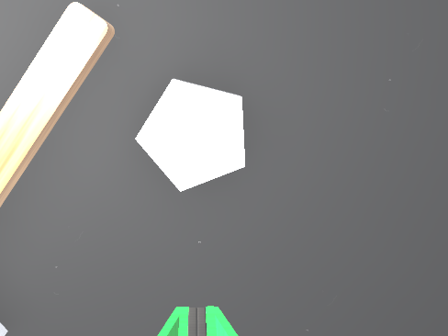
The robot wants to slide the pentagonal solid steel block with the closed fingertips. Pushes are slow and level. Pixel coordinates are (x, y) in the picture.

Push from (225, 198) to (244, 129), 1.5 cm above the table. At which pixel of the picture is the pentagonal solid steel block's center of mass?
(195, 133)

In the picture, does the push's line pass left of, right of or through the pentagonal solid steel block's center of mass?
Right of it

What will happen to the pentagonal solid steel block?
It slides, and turns counterclockwise by about 35° (seen from above).
